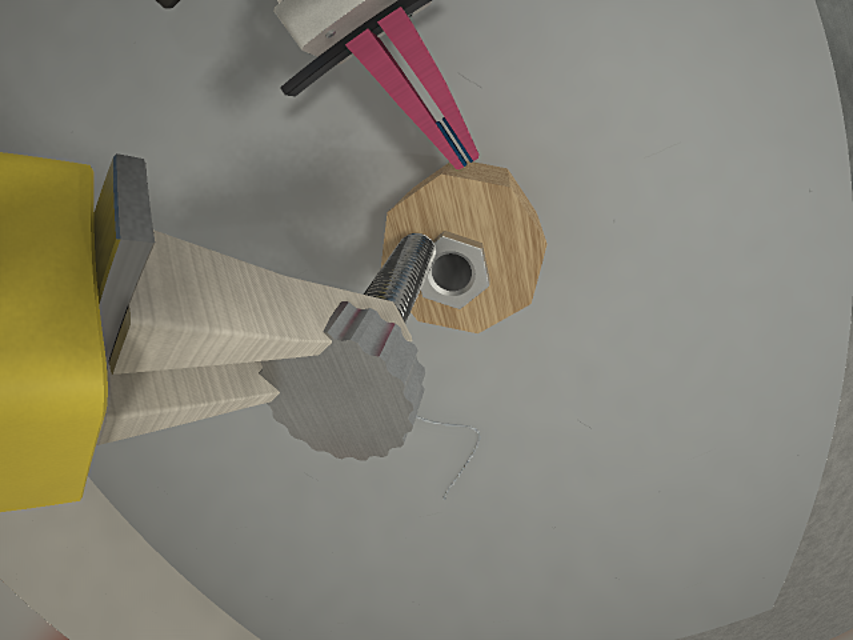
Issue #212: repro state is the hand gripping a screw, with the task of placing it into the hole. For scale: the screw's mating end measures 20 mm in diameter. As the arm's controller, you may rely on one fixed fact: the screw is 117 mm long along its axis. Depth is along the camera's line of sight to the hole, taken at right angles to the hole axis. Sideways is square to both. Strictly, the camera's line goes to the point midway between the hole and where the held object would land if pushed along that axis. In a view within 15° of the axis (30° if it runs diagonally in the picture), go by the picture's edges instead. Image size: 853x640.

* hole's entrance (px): (451, 274)
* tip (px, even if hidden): (417, 250)
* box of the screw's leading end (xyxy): [400, 233, 435, 266]
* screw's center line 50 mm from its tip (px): (391, 295)
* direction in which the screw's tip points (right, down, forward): [0.19, -0.50, 0.84]
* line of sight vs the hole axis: 22.1°
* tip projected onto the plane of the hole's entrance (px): (418, 248)
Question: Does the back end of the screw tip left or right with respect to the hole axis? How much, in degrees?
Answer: left, 0.9°
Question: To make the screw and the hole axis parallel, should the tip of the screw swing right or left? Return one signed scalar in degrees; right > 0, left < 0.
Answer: -0.9
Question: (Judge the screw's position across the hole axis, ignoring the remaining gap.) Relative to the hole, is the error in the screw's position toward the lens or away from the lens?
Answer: Toward the lens
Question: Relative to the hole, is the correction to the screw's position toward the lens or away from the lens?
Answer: Away from the lens
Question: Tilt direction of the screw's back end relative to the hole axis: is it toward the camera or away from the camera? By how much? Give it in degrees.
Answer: away, 3.7°
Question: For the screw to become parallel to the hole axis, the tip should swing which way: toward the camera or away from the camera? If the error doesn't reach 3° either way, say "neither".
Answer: away
